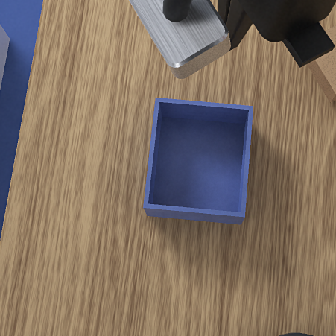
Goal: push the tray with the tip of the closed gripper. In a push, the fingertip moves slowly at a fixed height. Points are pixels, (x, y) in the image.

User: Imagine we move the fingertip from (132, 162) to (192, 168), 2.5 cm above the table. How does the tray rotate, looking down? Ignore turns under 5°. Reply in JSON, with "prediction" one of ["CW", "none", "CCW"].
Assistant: {"prediction": "CCW"}
